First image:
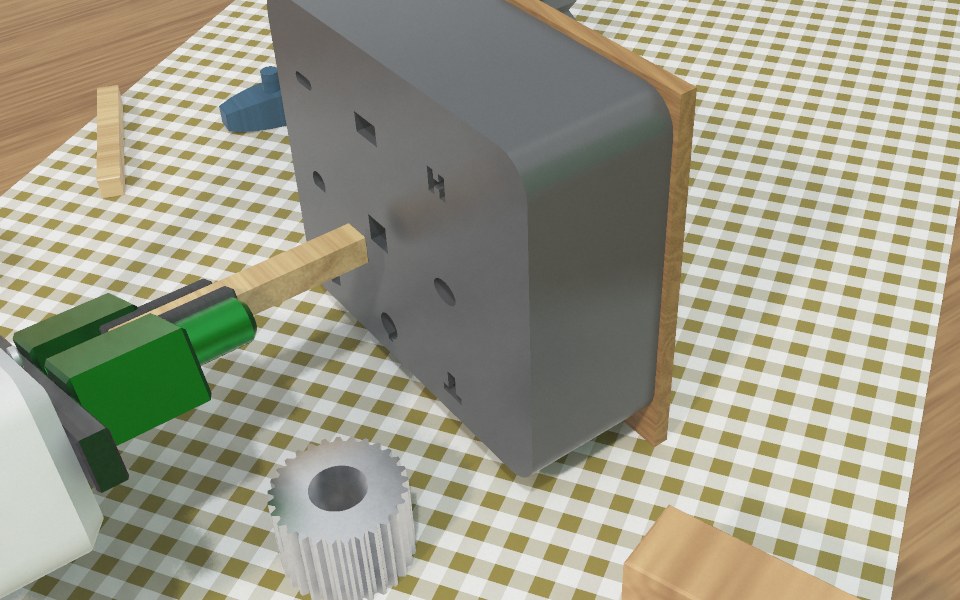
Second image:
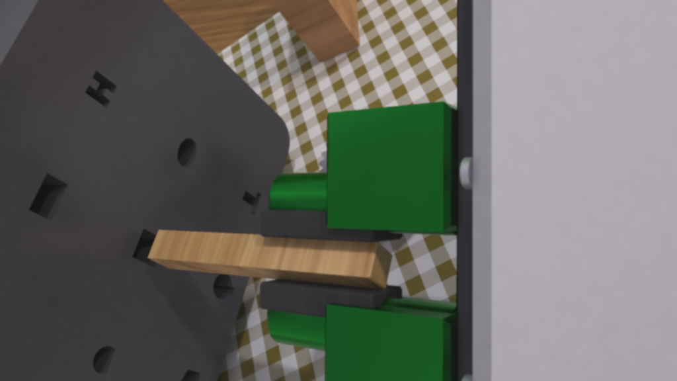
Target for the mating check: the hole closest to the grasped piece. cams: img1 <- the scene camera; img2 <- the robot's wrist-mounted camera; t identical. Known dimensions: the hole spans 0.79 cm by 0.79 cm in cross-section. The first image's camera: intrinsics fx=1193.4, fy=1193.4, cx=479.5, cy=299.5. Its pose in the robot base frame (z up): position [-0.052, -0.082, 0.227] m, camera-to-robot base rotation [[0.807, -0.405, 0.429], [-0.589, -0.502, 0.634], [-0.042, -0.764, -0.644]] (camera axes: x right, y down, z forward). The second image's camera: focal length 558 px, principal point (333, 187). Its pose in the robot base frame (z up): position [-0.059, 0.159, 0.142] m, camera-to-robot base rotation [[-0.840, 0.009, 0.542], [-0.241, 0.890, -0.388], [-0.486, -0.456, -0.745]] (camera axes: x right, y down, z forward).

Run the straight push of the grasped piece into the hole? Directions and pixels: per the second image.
Yes. It's lined up and straight, so push it straight in.

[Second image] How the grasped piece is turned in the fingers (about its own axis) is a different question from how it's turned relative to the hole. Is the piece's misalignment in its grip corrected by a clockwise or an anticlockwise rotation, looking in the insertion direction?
Anticlockwise

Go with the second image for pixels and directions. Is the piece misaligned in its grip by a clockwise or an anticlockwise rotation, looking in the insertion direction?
Clockwise

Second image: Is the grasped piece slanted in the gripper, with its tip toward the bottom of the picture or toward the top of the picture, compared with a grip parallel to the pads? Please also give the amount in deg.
0°
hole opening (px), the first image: (378, 233)
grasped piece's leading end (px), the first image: (359, 242)
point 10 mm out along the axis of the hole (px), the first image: (343, 249)
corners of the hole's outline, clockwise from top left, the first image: (368, 213), (385, 228), (388, 254), (371, 239)
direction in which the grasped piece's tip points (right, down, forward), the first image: [0.81, -0.41, 0.43]
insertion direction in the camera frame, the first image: [0.81, -0.41, 0.43]
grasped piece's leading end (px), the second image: (163, 249)
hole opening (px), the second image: (149, 248)
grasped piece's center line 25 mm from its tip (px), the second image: (235, 254)
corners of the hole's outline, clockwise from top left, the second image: (143, 228), (165, 240), (154, 267), (132, 256)
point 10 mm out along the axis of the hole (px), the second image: (175, 250)
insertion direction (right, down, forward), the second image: [-0.84, 0.01, 0.54]
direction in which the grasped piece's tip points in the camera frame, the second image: [-0.84, 0.01, 0.54]
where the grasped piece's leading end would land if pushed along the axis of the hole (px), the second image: (149, 248)
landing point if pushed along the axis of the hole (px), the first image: (378, 233)

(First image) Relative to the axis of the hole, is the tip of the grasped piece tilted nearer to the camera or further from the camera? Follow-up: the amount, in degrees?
0°
